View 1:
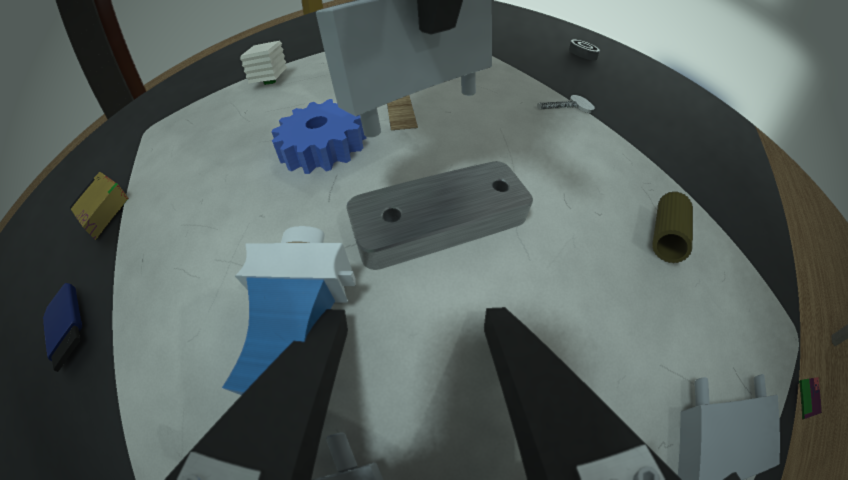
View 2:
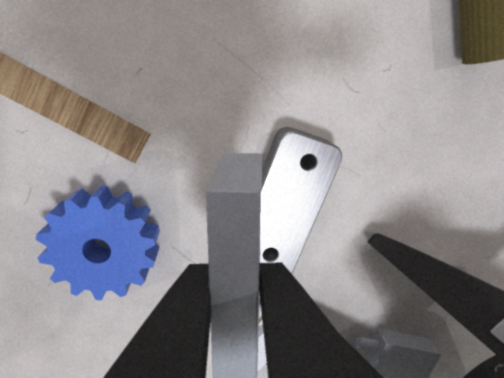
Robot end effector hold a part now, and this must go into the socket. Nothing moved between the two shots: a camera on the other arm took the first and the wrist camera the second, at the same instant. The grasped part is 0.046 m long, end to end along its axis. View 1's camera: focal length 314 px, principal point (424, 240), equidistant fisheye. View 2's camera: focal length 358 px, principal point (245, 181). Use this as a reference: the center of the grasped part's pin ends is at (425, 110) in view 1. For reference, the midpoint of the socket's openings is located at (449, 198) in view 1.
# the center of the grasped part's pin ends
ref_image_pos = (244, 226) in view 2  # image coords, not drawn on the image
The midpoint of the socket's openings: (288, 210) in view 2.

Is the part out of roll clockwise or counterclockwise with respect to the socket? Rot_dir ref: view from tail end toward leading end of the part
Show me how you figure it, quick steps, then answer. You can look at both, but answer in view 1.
Across its leading end, its midline runs from (365, 137) to (473, 91)
Matched to the socket, that would run from (357, 128) to (486, 98)
So it's rolled about 19° counterclockwise
Answer: counterclockwise

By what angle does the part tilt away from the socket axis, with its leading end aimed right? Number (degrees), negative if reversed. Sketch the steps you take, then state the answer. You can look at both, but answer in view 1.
Leading end at (425, 110)
30 mm back along its center line: (417, 34)
If it were straight, that would be at (426, 36)
The difference has a component of 9.1 px left
At about 3.02 px/mm, that's 9.1 / 3.02 = 3.0 mm
Its tail end leans asin(3.0 / 30) = 6° that way, so its leading end points right
Answer: 6

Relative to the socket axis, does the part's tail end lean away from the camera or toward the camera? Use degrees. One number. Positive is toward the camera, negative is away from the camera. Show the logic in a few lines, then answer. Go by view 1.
Leading end at (425, 110)
30 mm back along its center line: (417, 34)
If it were straight, that would be at (426, 36)
The difference has a component of 2.2 px away from the camera
At about 0.83 px/mm, that's 2.2 / 0.83 = 2.7 mm
Its tail end leans asin(2.7 / 30) = 5° that way, so its leading end points toward the camera
Answer: -5

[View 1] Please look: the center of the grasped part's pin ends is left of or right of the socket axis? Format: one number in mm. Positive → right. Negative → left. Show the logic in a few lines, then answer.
Leading end at (425, 110), socket at (449, 198)
Gap along the axis ≈ 27.3 mm
Pushed straight in, it lands at (424, 164)
Its miss has a component of 26.4 px left
Scale that way ≈ 2.42 px/mm
Offset = 26.4 / 2.42 = 10.9 mm
Answer: -10.9

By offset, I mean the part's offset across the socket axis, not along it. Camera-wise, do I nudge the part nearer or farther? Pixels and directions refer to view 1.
nearer

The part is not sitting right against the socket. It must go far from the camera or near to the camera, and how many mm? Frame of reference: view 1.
Near to the camera, by 19.8 mm.
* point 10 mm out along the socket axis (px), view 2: (293, 219)
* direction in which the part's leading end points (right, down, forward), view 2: [0.06, -0.33, 0.94]
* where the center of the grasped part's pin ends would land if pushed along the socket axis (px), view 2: (240, 200)

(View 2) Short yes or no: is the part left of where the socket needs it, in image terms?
Yes

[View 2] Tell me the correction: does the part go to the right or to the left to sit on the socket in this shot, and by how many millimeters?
To the right, 19.1 millimeters

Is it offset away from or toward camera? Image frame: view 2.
Toward

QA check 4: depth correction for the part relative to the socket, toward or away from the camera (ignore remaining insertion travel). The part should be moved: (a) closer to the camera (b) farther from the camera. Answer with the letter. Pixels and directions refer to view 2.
b

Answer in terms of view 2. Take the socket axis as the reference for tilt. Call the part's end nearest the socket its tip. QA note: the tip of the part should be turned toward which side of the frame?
Left

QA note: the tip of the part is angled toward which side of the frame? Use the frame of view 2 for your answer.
Right
